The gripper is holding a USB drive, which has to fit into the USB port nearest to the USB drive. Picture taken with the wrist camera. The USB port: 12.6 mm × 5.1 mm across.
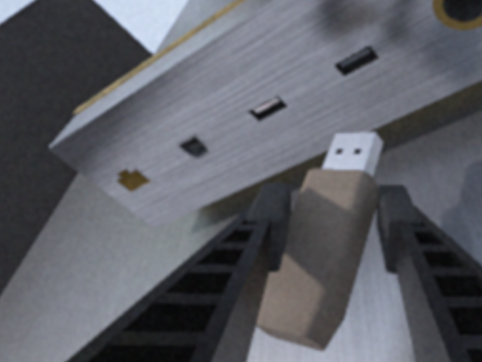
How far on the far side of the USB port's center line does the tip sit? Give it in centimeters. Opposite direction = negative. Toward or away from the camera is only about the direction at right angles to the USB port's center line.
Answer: 0.93
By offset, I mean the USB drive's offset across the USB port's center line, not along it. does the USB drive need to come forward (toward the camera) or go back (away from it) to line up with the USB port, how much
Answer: forward, 9.3 mm
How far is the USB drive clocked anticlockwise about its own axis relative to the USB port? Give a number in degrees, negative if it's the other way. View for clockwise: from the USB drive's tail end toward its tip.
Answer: -11
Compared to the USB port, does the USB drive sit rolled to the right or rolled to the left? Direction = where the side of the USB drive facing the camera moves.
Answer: right
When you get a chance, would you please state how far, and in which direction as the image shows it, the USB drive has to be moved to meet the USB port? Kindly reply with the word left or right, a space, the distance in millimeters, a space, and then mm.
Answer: left 3.4 mm
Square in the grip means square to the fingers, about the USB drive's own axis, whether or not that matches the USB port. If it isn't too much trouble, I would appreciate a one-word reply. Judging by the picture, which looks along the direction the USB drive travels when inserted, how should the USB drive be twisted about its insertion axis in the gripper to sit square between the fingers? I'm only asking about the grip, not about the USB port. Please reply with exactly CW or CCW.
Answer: CW
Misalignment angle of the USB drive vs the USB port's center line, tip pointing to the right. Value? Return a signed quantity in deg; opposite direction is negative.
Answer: 11
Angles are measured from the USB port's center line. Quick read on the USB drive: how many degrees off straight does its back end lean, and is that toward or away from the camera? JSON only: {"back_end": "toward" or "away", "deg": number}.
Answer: {"back_end": "away", "deg": 13}
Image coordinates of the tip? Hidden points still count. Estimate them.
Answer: (359, 137)
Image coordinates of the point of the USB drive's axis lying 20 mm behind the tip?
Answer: (333, 210)
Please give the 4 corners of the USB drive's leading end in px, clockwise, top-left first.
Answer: (335, 132), (375, 131), (383, 142), (343, 143)
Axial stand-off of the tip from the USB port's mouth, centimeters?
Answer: 1.94 cm
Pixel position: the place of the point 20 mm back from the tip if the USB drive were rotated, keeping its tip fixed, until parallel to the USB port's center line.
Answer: (351, 203)
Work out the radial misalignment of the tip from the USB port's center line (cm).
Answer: 0.99
